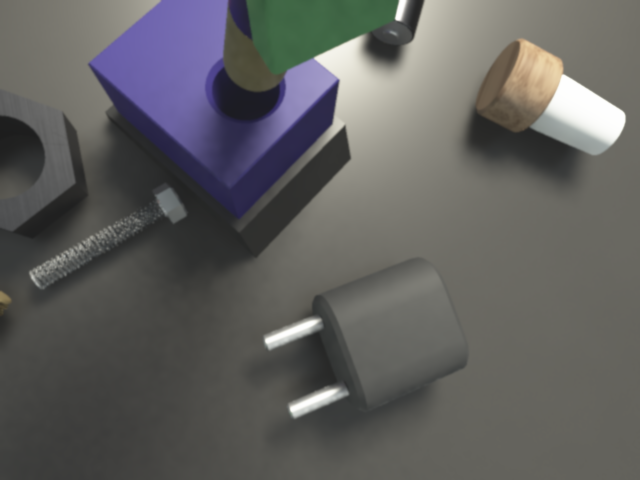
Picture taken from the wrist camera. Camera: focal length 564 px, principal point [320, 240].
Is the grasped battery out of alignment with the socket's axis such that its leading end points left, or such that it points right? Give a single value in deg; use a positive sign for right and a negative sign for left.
-6
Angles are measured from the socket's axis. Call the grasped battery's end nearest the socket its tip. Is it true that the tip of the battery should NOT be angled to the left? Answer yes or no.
yes
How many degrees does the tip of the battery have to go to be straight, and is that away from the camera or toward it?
16°, toward the camera
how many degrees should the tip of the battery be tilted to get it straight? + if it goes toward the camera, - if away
+16°
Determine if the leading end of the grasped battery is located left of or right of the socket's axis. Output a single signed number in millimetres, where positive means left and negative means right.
-3.1
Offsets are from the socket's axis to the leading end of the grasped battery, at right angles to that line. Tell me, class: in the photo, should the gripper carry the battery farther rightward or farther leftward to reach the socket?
It should carry it farther leftward.
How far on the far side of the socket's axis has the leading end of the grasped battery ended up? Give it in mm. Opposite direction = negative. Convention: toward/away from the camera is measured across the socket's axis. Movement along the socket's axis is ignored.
+1.2
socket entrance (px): [245, 86]
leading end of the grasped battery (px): [256, 59]
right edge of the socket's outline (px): [279, 82]
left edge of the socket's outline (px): [211, 90]
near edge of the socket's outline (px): [249, 117]
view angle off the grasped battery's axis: 18°
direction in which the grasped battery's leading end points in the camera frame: [-0.20, -0.01, 0.98]
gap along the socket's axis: 9.0 mm
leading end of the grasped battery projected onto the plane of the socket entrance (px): [258, 80]
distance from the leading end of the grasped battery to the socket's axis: 3.3 mm
